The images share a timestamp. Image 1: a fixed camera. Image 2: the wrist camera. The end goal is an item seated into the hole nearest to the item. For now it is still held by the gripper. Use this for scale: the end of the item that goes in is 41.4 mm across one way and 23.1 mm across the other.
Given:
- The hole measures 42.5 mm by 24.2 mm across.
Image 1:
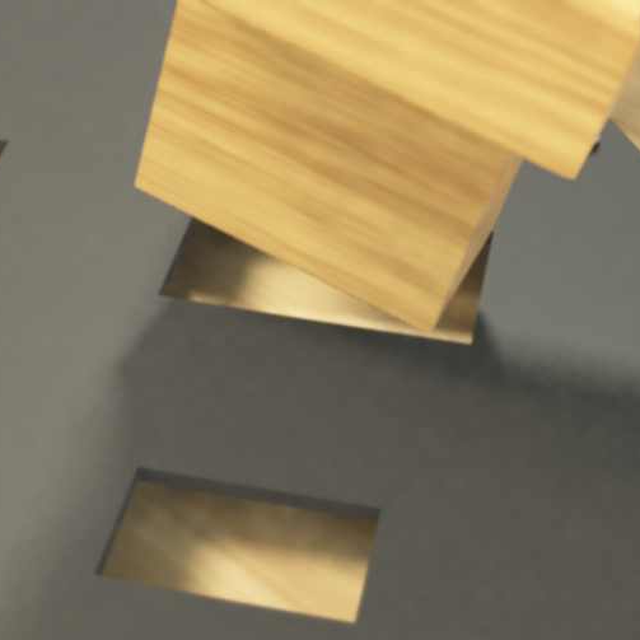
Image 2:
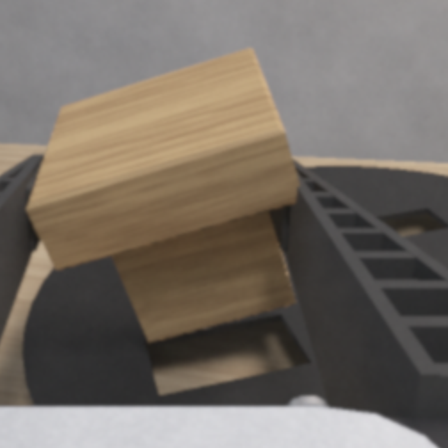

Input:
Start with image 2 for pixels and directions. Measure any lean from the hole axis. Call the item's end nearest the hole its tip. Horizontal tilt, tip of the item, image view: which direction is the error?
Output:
Right
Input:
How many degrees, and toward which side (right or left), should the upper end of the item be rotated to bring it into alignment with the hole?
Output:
13° to the right
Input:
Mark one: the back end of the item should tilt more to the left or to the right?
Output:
right
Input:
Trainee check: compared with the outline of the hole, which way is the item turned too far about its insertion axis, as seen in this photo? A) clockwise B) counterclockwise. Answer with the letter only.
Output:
A
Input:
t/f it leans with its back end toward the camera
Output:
true
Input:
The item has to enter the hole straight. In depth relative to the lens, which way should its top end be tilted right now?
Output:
Away from the lens
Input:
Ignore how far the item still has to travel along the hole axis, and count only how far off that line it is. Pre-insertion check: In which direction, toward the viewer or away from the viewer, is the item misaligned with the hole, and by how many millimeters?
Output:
Away from the viewer, 7.0 mm
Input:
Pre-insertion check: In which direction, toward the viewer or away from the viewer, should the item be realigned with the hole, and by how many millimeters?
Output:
Toward the viewer, 7.0 mm
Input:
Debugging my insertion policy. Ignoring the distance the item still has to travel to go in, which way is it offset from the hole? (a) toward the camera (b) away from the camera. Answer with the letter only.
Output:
b
